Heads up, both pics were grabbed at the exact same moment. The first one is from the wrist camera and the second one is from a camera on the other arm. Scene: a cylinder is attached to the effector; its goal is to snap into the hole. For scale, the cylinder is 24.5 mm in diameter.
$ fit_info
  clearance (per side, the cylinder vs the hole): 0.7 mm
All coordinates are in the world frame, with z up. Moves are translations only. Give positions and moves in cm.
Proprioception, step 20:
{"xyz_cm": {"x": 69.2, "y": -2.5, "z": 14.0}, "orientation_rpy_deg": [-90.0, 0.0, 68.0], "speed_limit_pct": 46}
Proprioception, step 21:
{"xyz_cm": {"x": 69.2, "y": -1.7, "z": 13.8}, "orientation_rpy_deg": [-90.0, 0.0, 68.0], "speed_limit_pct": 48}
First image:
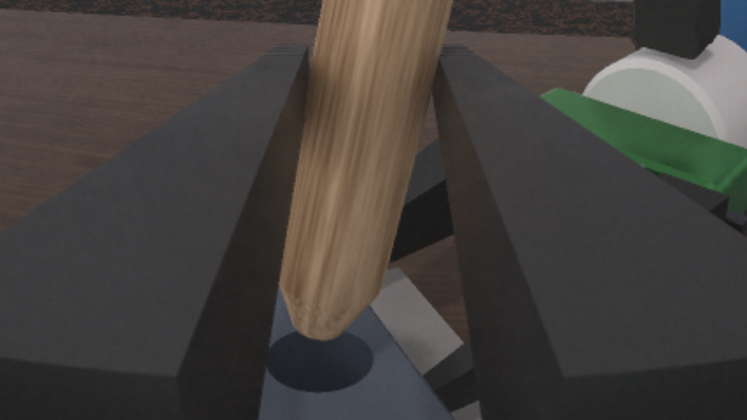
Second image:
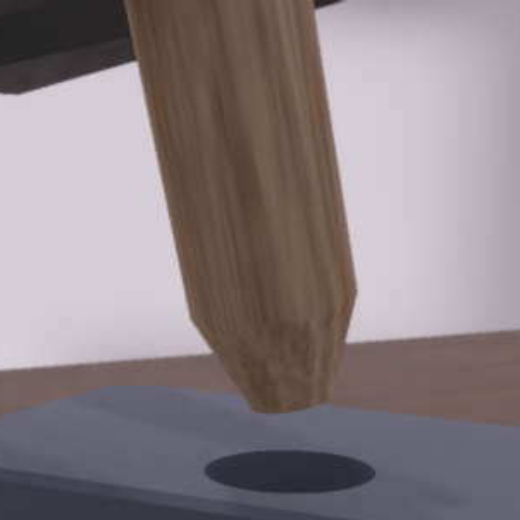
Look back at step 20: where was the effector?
{"x": 69.2, "y": -2.5, "z": 14.0}
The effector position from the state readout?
{"x": 69.2, "y": -1.7, "z": 13.8}
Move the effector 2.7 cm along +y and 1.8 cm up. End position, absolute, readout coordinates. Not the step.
{"x": 69.2, "y": 1.0, "z": 15.6}
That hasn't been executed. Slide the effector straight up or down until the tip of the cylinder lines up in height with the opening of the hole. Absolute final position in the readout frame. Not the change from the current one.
{"x": 69.2, "y": -1.7, "z": 12.7}
